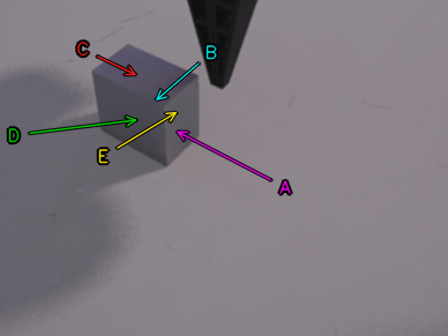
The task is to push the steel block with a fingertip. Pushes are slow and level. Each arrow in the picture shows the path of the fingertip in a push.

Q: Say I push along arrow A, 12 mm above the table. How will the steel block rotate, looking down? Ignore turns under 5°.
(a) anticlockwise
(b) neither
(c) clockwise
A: b
